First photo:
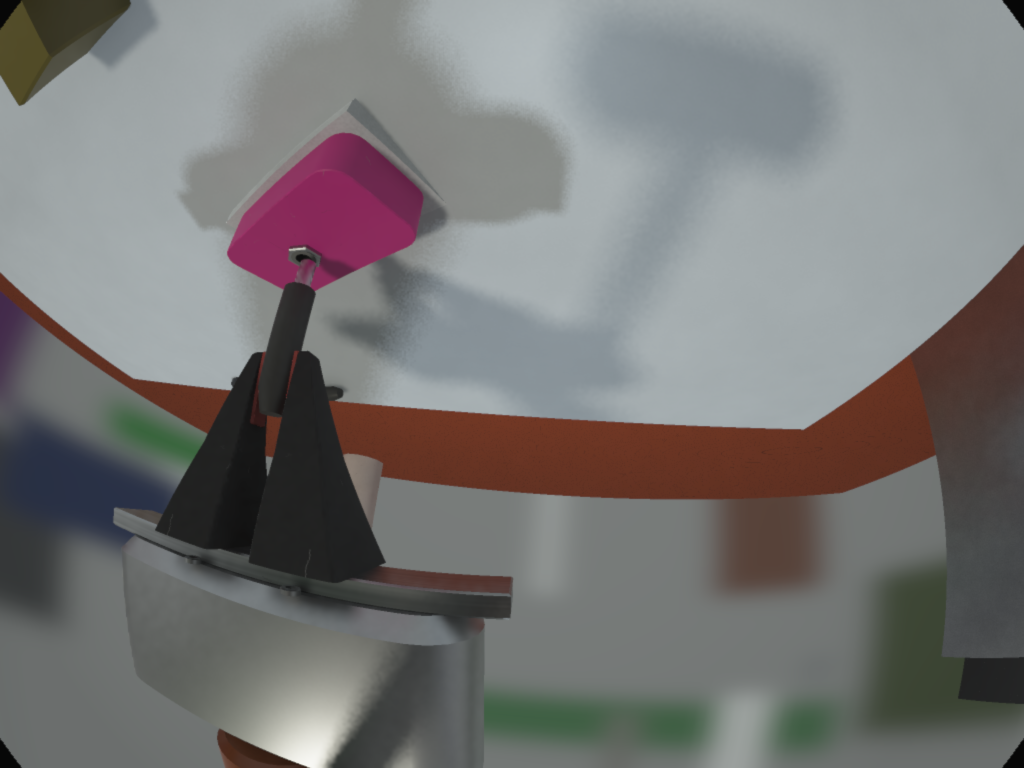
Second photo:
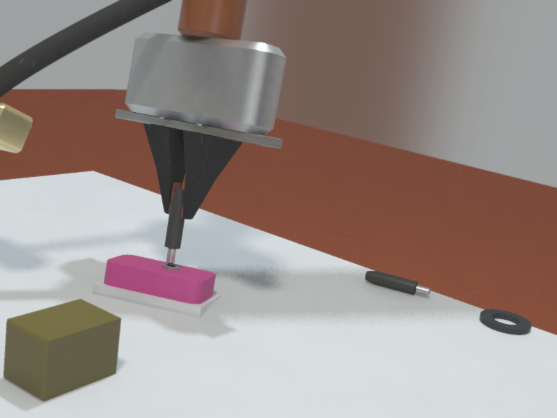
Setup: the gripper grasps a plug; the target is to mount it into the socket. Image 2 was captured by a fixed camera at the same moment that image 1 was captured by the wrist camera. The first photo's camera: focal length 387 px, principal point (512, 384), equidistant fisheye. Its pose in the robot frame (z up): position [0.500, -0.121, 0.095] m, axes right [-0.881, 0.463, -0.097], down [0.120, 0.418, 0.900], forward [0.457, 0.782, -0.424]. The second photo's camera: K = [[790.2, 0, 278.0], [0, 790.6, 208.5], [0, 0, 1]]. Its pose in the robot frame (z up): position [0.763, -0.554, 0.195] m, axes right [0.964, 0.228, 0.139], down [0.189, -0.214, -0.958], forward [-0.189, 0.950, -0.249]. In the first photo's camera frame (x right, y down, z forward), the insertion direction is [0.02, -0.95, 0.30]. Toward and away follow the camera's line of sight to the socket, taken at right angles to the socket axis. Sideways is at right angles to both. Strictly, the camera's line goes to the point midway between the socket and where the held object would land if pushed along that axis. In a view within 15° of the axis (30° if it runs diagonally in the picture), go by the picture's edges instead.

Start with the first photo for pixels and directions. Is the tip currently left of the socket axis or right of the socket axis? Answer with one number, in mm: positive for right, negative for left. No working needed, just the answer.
2.1
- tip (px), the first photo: (309, 262)
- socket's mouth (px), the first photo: (303, 259)
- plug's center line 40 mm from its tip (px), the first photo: (277, 380)
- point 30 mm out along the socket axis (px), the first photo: (280, 344)
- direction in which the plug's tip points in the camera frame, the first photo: [0.03, -0.95, 0.32]
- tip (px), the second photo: (170, 263)
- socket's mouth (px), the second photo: (171, 265)
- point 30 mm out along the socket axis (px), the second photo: (178, 221)
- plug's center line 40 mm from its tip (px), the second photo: (178, 203)
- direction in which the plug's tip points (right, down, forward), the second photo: [-0.16, 0.98, 0.12]
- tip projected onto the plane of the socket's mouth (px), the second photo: (169, 264)
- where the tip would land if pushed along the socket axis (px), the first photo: (310, 259)
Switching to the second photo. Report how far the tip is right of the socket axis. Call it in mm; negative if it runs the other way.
-1.2
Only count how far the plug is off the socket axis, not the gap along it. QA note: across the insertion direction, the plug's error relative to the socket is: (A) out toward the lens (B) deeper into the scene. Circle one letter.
B
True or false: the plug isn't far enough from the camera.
False
